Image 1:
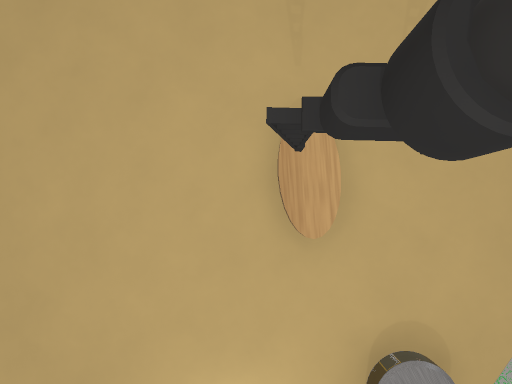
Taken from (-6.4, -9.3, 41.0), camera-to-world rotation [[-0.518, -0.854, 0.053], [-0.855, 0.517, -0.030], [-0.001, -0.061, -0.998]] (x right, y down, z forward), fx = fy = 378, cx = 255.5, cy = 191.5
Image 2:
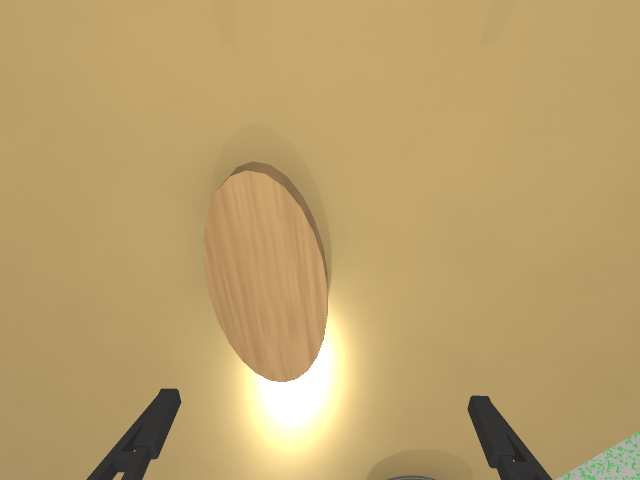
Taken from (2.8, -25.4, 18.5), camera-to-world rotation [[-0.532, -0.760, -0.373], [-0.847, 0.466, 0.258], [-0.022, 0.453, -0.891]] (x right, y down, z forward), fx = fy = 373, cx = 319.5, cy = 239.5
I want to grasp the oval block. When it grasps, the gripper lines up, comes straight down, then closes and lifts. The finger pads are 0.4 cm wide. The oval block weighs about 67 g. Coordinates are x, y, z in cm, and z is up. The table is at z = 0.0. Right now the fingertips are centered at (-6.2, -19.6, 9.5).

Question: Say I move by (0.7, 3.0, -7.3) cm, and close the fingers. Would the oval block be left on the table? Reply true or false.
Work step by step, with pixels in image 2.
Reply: Open fingertips: (178, 295) and (363, 298)
Their height above the table: 2.2 cm
Way in: clear.
Between the pads: nothing. They close 0.6 cm short of it.
Answer: true
